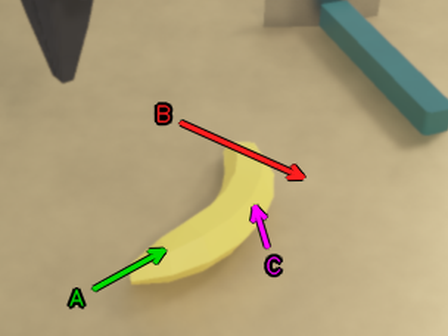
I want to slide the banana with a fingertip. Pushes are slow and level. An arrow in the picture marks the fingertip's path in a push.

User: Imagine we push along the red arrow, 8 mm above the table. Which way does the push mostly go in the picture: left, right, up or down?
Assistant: right

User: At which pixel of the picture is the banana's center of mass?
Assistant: (224, 209)

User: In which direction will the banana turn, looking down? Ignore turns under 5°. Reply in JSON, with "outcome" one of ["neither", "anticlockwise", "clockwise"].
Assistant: {"outcome": "clockwise"}
